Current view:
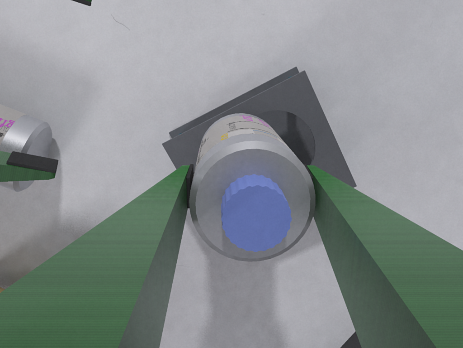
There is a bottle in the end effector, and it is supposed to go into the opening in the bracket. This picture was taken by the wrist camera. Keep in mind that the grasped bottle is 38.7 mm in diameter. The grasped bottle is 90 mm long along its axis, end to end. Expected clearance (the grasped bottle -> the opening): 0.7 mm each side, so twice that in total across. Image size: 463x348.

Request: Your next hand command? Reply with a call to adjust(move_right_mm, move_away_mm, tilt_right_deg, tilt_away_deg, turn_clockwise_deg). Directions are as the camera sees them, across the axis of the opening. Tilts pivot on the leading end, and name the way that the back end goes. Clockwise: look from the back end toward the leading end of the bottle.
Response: adjust(16.9, 5.3, -2, 3, 0)
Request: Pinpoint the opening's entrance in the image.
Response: (275, 150)
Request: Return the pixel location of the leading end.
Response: (240, 153)
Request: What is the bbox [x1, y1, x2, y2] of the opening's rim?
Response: [235, 110, 315, 188]
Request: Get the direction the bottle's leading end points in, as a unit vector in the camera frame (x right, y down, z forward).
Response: [-0.03, -0.24, 0.97]
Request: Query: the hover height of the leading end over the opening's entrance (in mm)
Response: 8.7 mm
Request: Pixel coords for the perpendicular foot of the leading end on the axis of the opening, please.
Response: (277, 155)
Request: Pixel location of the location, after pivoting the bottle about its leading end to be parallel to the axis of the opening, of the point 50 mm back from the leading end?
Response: (243, 189)
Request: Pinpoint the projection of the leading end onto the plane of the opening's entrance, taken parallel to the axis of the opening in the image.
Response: (239, 149)
